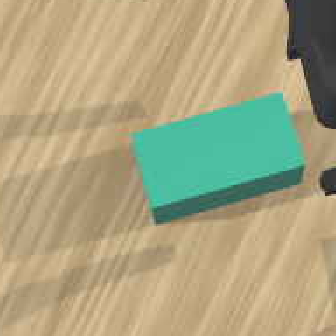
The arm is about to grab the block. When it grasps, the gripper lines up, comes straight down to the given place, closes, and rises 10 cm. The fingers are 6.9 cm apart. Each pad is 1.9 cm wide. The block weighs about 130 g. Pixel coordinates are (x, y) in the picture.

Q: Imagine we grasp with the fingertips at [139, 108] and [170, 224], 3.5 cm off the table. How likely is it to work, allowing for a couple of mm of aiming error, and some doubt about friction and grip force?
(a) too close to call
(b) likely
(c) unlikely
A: b
